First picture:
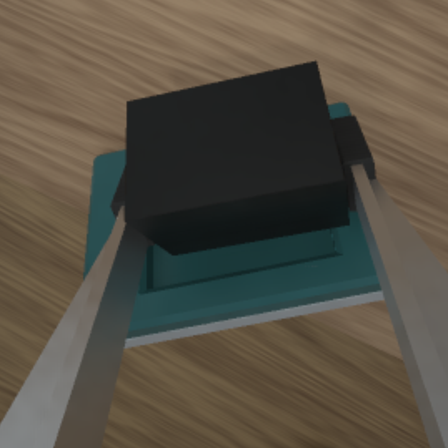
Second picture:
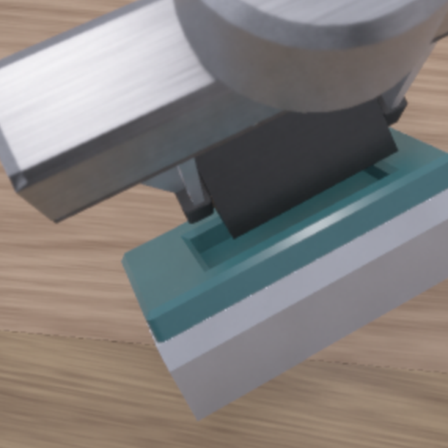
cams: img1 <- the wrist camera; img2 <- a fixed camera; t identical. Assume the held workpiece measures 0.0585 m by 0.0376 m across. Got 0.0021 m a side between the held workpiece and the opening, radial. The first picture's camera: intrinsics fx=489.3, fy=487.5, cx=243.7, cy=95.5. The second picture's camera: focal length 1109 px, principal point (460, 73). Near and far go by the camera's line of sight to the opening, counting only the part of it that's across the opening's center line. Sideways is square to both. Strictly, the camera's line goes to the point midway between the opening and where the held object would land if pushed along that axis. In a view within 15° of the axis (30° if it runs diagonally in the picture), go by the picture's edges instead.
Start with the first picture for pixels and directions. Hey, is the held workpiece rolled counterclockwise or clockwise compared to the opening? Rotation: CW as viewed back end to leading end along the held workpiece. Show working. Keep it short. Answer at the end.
Across its leading end, its midline runs from (171, 202) to (337, 170)
Matched to the opening, that would run from (171, 204) to (336, 168)
So it's rolled about 2° clockwise
Final answer: Clockwise
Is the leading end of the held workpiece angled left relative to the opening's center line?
No
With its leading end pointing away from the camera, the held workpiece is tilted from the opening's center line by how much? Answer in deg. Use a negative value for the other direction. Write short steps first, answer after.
Leading end at (252, 186)
30 mm back along its center line: (232, 150)
If it were straight, that would be at (234, 139)
The difference has a component of 8.8 px closer to the camera
At about 2.8 px/mm, that's 8.8 / 2.8 = 3.1 mm
Its back end leans asin(3.1 / 30) = 6° that way, so its leading end points farther from the camera
Final answer: +6
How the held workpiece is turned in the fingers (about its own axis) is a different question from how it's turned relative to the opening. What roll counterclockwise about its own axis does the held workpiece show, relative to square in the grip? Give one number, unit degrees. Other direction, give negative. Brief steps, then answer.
Across its leading end, its midline runs from (171, 202) to (337, 170)
Square in the fingers, that would run from (171, 201) to (337, 171)
So it's rolled about 0°
Final answer: 0
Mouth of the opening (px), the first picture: (231, 209)
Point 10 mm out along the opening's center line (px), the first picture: (225, 196)
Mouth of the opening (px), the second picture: (286, 203)
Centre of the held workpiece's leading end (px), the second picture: (302, 176)
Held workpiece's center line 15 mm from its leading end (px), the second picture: (284, 138)
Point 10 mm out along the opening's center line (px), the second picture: (274, 176)
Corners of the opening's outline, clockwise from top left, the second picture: (186, 234), (352, 149), (392, 171), (209, 267)
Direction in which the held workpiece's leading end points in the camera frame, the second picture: [0.34, 0.87, 0.37]
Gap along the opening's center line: 4.4 mm
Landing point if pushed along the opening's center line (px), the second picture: (307, 188)
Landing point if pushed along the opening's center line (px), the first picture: (254, 192)
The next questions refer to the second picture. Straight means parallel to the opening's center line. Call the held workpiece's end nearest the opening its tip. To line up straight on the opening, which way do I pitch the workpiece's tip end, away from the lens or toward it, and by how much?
Toward the lens, 7°
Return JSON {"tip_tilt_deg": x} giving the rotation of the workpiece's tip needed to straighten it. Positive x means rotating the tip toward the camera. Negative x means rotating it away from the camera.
{"tip_tilt_deg": 7}
